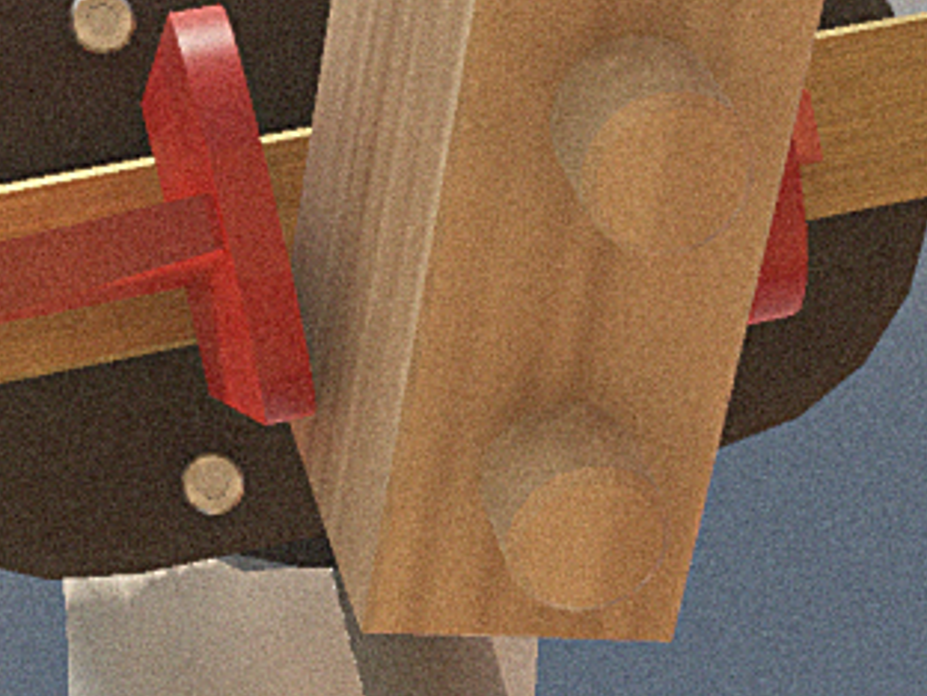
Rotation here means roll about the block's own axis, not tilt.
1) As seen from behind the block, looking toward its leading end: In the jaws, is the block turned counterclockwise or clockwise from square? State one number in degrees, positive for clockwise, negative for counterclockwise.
-18.2
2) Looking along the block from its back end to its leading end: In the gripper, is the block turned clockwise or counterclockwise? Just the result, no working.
counterclockwise
